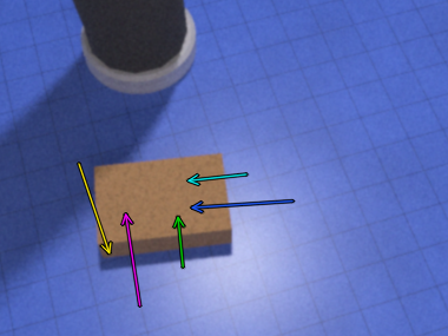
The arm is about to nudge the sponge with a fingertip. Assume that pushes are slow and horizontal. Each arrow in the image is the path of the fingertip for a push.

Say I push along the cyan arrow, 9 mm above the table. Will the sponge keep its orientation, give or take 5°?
No.
